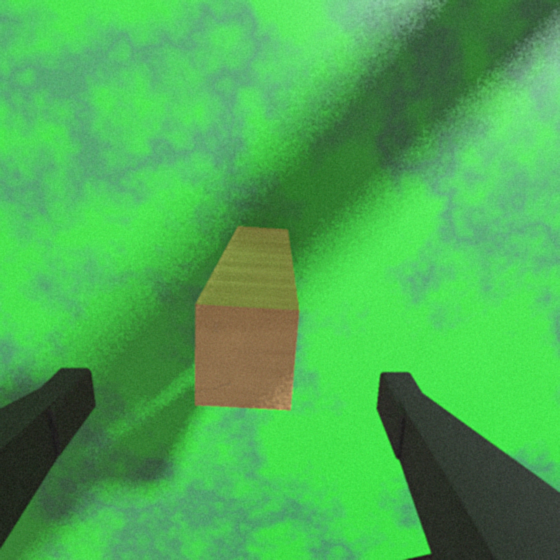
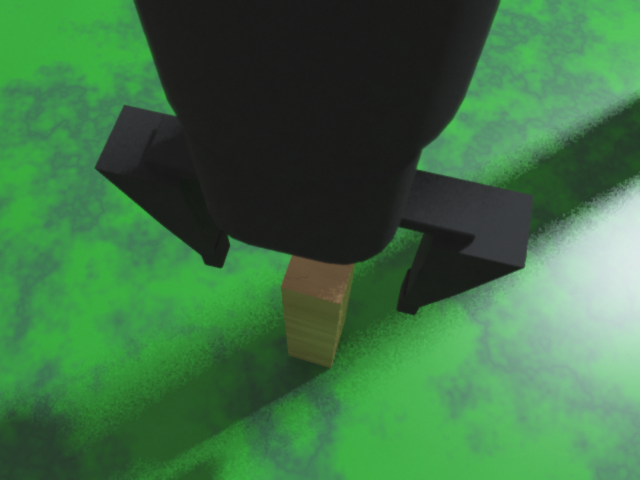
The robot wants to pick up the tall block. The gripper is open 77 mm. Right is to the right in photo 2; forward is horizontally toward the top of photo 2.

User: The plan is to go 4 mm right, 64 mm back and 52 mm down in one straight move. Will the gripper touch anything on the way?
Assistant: No
